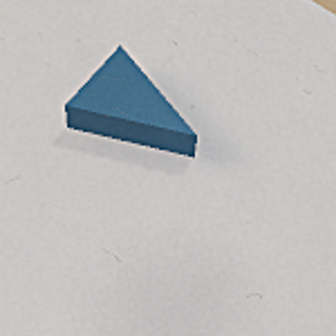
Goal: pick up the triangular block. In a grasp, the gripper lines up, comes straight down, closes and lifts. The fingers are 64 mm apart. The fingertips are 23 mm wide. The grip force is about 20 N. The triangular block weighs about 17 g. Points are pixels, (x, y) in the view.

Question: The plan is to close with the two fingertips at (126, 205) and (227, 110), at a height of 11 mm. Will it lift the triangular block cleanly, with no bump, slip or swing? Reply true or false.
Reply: true
